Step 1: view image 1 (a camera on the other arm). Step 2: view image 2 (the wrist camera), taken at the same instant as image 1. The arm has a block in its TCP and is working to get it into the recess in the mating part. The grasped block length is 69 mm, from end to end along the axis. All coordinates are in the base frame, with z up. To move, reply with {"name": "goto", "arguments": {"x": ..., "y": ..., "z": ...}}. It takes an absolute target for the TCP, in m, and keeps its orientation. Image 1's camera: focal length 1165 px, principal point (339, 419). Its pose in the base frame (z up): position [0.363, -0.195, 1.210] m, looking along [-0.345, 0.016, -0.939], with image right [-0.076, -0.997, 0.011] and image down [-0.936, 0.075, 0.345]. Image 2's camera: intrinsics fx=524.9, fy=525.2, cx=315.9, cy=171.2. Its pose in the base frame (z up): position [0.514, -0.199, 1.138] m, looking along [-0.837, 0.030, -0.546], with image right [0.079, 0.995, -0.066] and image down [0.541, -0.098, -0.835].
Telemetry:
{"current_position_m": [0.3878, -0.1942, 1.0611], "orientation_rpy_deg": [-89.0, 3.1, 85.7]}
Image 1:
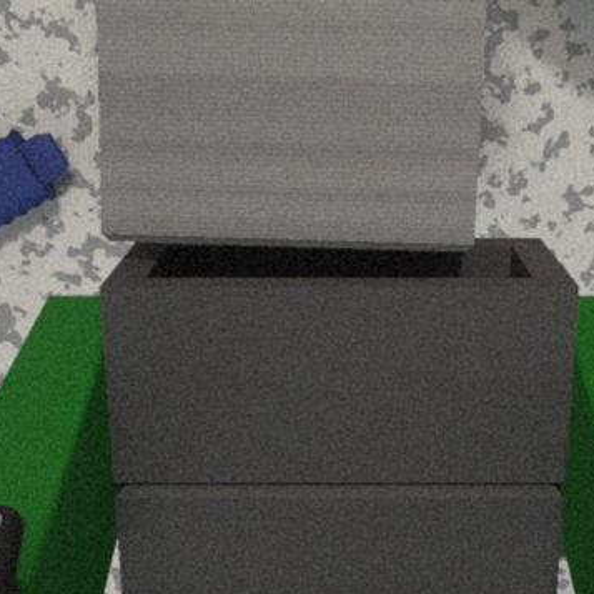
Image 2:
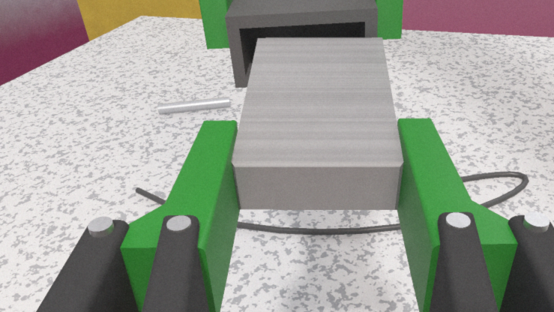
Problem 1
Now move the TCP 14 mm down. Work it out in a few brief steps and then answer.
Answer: Now at [0.3878, -0.1942, 1.0611]
Move by [0.0000, 0.0000, -0.0140]
x: 0.3878 + 0.0000 = 0.3878
y: -0.1942 + 0.0000 = -0.1942
z: 1.0611 - 0.0140 = 1.0471
=> {"name": "goto", "arguments": {"x": 0.3878, "y": -0.1942, "z": 1.0471}}
